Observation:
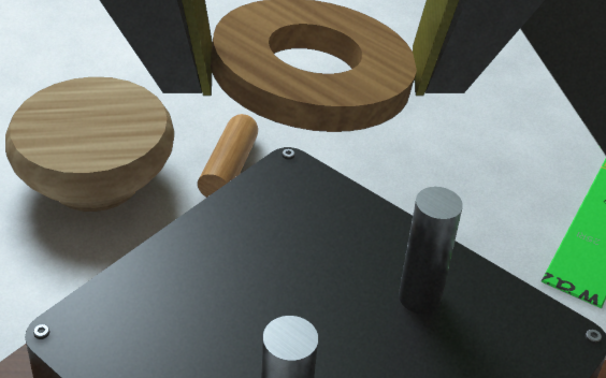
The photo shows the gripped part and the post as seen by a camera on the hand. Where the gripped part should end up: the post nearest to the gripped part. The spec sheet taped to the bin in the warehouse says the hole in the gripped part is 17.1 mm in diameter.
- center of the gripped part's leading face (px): (310, 73)
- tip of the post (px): (290, 337)
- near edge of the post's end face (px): (288, 360)
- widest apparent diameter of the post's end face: 55 px
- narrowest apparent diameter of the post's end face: 44 px
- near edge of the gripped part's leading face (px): (307, 130)
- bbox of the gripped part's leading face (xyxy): [210, 22, 409, 133]
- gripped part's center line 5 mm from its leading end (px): (315, 49)
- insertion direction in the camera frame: [-0.05, 0.78, 0.62]
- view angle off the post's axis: 38 deg
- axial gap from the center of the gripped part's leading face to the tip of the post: 0.0713 m
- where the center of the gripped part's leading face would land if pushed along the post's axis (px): (291, 324)
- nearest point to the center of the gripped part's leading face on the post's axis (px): (309, 85)
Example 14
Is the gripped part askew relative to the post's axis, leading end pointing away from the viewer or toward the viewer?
toward
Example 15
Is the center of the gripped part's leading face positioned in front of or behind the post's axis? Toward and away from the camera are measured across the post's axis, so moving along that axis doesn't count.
behind
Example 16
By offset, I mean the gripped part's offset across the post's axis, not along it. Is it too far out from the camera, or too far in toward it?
Too far out from the camera, 3.8 mm.
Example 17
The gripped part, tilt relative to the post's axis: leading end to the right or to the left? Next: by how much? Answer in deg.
6 deg left
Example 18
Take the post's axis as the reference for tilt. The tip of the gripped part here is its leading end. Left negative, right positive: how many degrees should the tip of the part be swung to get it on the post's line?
6°
